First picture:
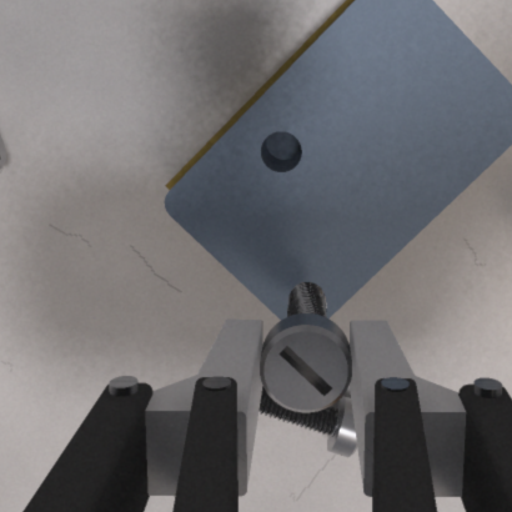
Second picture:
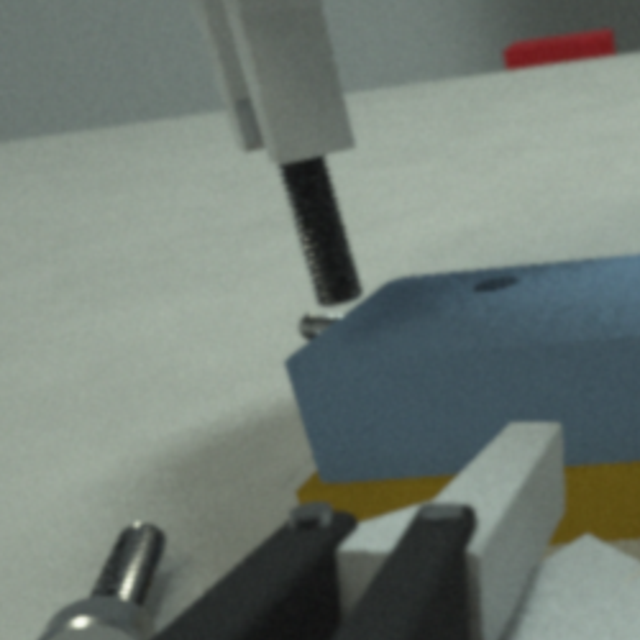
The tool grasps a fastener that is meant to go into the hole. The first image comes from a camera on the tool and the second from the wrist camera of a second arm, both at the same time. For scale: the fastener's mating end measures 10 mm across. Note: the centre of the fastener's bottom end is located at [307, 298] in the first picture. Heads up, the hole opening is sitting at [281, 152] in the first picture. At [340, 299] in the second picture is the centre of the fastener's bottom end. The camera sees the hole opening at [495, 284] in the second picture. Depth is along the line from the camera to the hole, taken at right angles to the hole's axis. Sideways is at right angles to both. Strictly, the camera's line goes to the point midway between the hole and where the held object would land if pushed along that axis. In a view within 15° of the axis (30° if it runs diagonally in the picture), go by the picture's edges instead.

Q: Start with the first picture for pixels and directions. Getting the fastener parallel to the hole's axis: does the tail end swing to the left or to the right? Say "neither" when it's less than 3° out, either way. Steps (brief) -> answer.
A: Tip at [307, 298]
30 mm back along its center line: [306, 341]
If it were straight, that would be at [307, 341]
The difference has a component of 0.6 px to the left
At about 4.49 px/mm, that's 0.6 / 4.49 = 0.1 mm
Its tail end leans asin(0.1 / 30) = 0° that way
Answer: neither

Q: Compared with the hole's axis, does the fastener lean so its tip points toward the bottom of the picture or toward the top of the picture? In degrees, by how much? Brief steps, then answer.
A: Tip at [307, 298]
30 mm back along its center line: [306, 341]
If it were straight, that would be at [307, 341]
The difference has a component of 0.1 px toward the bottom of the picture
At about 4.24 px/mm, that's 0.1 / 4.24 = 0.0 mm
Its tail end leans asin(0.0 / 30) = 0° that way
Answer: 0°

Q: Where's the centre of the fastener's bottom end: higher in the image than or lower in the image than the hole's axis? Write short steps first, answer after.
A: Tip at [307, 298], hole at [281, 152]
Gap along the axis ≈ 10.3 mm
Pushed straight in, it lands at [307, 286]
Its miss has a component of 134.8 px toward the bottom of the picture
Scale that way ≈ 3.58 px/mm
Offset = 134.8 / 3.58 = 37.7 mm
Answer: Lower
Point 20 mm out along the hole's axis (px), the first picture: [278, 162]
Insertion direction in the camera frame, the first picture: [0.00, -0.19, 0.98]
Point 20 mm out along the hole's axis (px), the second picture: [478, 207]
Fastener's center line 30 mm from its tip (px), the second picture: [303, 167]
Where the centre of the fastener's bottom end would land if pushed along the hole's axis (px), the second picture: [353, 342]

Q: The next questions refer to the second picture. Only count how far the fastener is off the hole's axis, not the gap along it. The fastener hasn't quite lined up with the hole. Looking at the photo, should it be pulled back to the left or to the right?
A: It should be pulled back to the right.

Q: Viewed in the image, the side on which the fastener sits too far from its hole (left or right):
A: Left
